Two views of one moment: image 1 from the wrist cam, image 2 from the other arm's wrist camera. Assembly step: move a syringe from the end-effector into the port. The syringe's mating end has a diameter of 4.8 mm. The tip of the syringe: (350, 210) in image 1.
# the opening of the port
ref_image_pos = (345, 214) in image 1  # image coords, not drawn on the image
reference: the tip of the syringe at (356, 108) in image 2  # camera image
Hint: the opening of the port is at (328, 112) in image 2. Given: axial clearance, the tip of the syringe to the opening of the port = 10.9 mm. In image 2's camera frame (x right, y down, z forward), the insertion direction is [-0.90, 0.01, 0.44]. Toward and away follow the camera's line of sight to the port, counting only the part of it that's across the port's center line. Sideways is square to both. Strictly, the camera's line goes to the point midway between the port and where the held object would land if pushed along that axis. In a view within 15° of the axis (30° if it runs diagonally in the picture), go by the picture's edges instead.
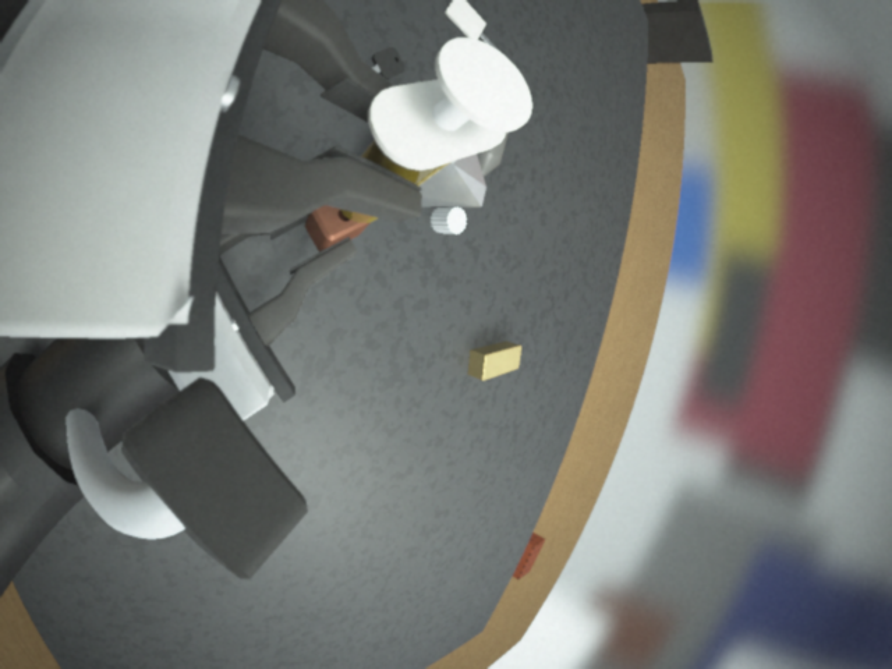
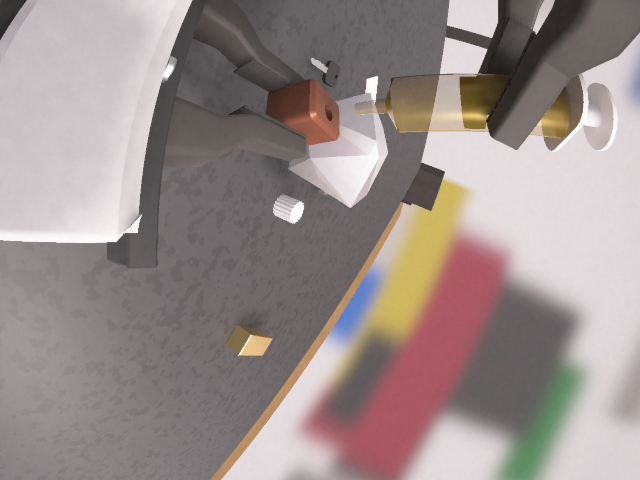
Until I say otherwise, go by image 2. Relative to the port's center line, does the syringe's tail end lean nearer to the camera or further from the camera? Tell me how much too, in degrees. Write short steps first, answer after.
Tip at (356, 108)
50 mm back along its center line: (514, 104)
If it were straight, that would be at (511, 96)
The difference has a component of 2.5 px nearer to the camera
At about 0.98 px/mm, that's 2.5 / 0.98 = 2.6 mm
Its tail end leans asin(2.6 / 50) = 3° that way, so its tip points further from the camera
So: nearer, 3 degrees
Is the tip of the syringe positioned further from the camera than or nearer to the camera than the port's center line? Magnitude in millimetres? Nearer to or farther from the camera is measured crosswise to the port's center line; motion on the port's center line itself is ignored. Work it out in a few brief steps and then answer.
Image 2: tip at (356, 108), port at (328, 112)
Image 1: tip at (350, 210), port at (345, 214)
Let g be the gap along the axis, d the offset away from image 2's camera, and s the offset downward in image 2
s ≈ 0.5 mm
In image 2 it looks 9.0 mm out along the axis: 0.94 g + 0.35 d = 9.0
In image 1 it looks 2.1 mm out along the axis: 0.46 g + 0.89 d + 0.05 s = 2.1
Solving: g = 10.8 mm, d = -3.2 mm
So: nearer, 3.2 mm
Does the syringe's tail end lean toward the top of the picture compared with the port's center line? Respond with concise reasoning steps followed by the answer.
Tip at (356, 108)
50 mm back along its center line: (514, 104)
If it were straight, that would be at (511, 96)
The difference has a component of 8.5 px toward the bottom of the picture
At about 3.29 px/mm, that's 8.5 / 3.29 = 2.6 mm
Its tail end leans asin(2.6 / 50) = 3° that way, so its tip points toward the top of the picture
So: no
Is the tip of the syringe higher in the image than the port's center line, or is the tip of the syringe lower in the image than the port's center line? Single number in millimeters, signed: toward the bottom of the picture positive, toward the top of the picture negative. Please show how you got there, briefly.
Tip at (356, 108), port at (328, 112)
Gap along the axis ≈ 10.9 mm
Pushed straight in, it lands at (325, 115)
Its miss has a component of 1.5 px toward the bottom of the picture
Scale that way ≈ 2.83 px/mm
Offset = 1.5 / 2.83 = 0.5 mm
So: 0.5
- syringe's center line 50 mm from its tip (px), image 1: (410, 149)
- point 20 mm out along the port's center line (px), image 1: (360, 193)
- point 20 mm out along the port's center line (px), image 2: (385, 102)
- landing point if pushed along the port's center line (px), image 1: (342, 221)
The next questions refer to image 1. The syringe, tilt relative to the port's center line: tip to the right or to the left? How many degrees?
left, 2 degrees
